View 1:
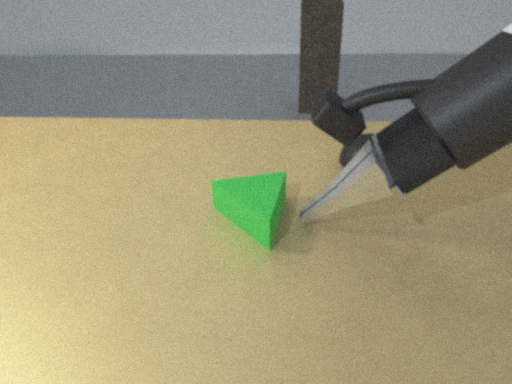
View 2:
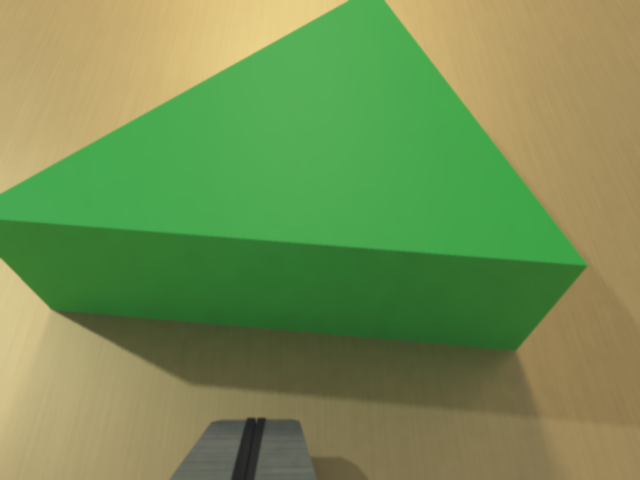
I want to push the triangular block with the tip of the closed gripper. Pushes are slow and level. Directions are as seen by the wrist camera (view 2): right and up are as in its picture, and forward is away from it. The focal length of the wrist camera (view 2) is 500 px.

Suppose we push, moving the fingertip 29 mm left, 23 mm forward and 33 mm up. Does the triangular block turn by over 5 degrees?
Yes.
